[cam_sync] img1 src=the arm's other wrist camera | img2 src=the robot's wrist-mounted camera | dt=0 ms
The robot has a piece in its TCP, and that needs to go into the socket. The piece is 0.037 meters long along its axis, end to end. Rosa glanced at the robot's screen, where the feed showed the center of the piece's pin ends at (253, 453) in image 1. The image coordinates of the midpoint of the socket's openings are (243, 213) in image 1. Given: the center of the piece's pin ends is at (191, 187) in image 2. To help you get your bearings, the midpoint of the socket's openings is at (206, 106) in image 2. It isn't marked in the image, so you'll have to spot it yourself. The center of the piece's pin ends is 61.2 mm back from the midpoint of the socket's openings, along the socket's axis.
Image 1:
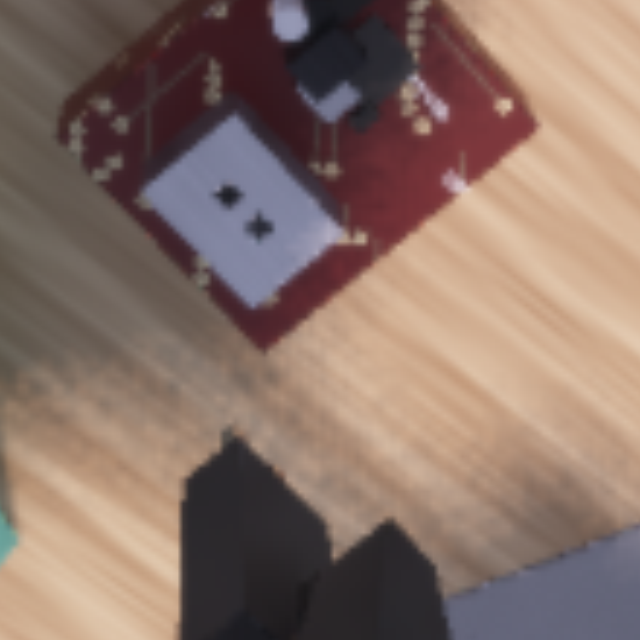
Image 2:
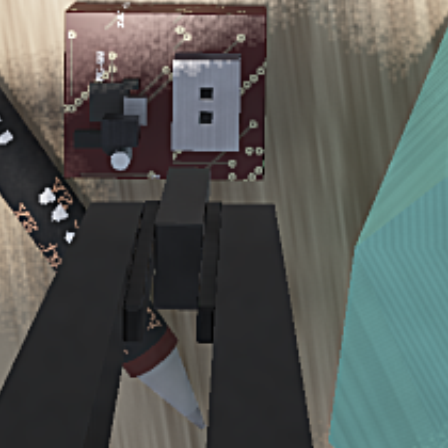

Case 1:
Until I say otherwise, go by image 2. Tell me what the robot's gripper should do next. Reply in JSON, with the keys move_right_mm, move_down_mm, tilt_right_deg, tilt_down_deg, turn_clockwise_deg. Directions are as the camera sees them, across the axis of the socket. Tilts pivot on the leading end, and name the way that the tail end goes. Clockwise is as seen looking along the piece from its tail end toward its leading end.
{"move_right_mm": 0.1, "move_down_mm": 0.0, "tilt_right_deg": 0, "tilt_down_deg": 0, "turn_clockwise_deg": 0}

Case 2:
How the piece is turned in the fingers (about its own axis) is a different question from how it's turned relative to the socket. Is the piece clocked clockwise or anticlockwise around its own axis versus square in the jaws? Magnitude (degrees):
0 degrees
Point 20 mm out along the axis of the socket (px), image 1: (245, 278)
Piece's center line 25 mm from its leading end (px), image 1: (260, 601)
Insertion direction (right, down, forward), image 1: [-0.10, -0.32, 0.94]
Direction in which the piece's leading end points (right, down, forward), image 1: [-0.10, -0.32, 0.94]
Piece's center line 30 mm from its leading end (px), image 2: (181, 250)
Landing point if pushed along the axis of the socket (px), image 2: (205, 106)
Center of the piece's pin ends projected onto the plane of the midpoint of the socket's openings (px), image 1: (243, 212)
